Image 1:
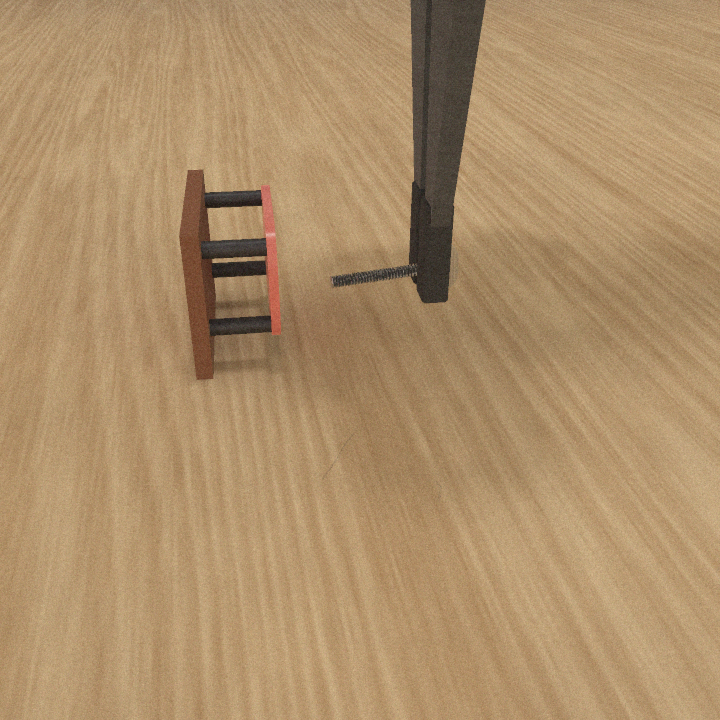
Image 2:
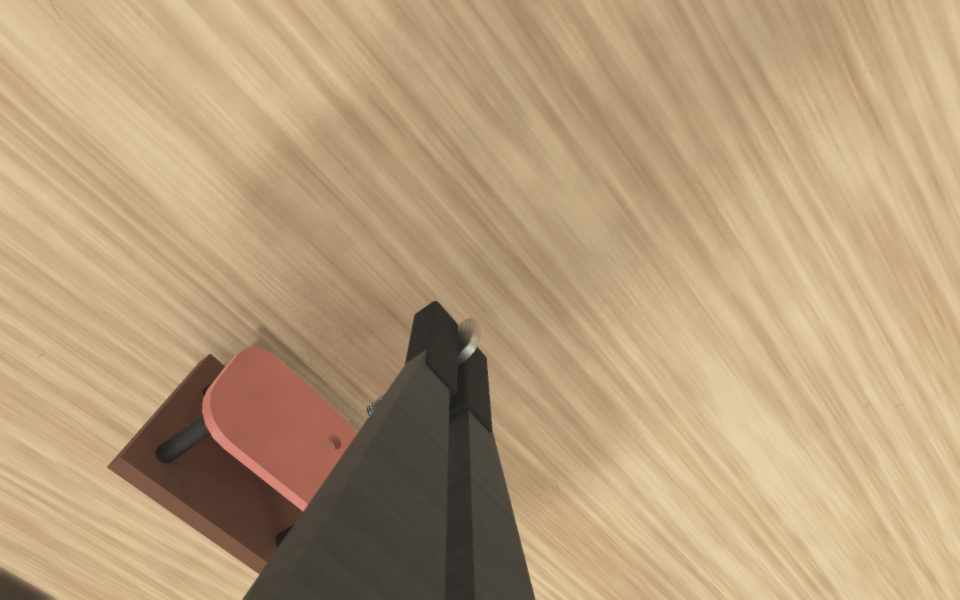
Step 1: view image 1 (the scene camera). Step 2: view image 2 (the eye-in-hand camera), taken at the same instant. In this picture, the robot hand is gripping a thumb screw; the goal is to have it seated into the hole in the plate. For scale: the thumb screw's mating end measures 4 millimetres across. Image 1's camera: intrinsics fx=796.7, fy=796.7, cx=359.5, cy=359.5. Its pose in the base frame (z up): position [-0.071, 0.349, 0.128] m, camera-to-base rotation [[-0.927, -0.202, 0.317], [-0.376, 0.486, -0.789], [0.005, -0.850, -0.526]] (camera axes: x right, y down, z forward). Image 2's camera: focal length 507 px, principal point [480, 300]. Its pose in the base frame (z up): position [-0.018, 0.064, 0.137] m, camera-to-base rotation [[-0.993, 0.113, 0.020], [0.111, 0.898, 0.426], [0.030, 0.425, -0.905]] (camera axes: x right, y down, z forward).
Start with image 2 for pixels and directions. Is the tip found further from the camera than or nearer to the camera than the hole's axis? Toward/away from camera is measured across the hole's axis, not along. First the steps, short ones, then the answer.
Image 2: tip at [370, 412], hole at [335, 441]
Image 1: tip at [330, 282], hole at [277, 294]
Let g be the gap along the axis, d the offset away from image 2's camera, and s the offset downward in image 2
s ≈ -1.2 mm
In image 2 it looks 11.8 mm out along the axis: 0.82 g + 0.57 d = 11.8
In image 1 it looks -2.9 mm across the axis (down is positive): 1.0 d + 0.02 s = -2.9
Solving: g = 16.4 mm, d = -2.9 mm
Final answer: Nearer
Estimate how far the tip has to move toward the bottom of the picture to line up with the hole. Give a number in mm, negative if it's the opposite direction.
+1.2
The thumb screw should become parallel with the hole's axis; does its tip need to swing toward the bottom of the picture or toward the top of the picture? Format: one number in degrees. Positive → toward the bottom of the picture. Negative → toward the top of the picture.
-4
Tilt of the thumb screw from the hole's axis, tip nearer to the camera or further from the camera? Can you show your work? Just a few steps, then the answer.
If it were straight, the thumb screw would be seen about 60° from end-on
It's seen about 55° from end-on
Its back end leans 60 - 55 = 5° nearer to the camera, so its tip points further from the camera
Final answer: Further
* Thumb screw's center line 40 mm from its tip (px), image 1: [455, 264]
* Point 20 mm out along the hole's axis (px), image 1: [343, 290]
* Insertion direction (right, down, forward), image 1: [-0.99, 0.07, -0.12]
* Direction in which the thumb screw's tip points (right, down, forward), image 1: [-0.97, 0.16, -0.18]
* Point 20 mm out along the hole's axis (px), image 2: [386, 407]
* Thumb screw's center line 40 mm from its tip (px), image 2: [475, 330]
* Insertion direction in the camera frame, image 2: [-0.80, 0.55, 0.23]
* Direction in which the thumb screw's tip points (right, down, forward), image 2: [-0.74, 0.60, 0.31]
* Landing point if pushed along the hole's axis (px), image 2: [327, 441]
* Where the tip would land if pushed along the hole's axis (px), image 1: [277, 285]
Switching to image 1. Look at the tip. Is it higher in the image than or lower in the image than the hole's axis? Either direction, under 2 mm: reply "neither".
Higher
